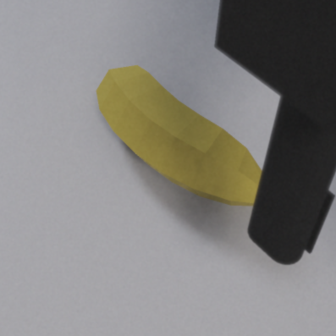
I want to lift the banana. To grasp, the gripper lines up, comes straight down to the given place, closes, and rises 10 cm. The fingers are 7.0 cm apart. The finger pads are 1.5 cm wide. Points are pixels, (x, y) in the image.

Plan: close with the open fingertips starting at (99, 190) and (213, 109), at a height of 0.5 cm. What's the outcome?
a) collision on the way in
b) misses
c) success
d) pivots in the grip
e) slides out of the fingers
c
